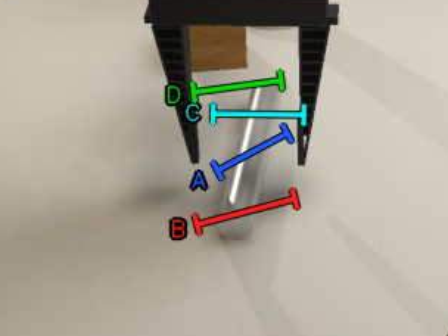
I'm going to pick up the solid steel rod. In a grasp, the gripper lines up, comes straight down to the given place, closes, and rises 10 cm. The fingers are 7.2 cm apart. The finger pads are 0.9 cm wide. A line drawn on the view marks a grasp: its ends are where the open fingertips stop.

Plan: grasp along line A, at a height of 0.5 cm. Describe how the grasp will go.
It swings in the fingers, since they grip too far from its center of mass.
